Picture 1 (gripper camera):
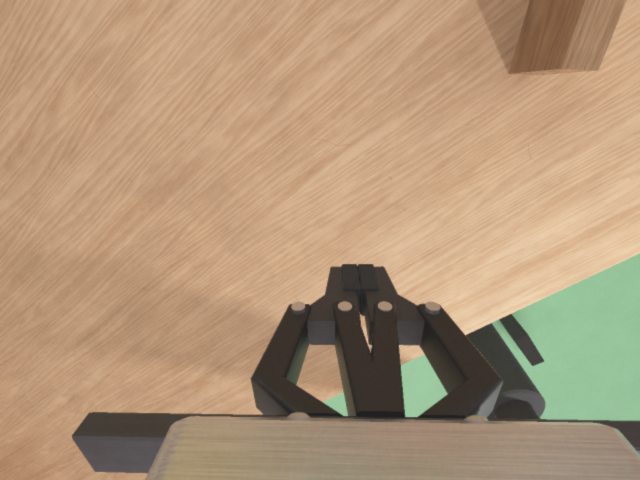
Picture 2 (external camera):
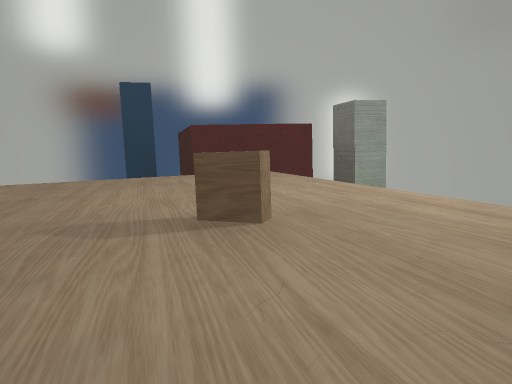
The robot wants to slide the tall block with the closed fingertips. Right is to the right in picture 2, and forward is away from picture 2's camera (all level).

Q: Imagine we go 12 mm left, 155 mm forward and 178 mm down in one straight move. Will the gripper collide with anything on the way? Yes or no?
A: No
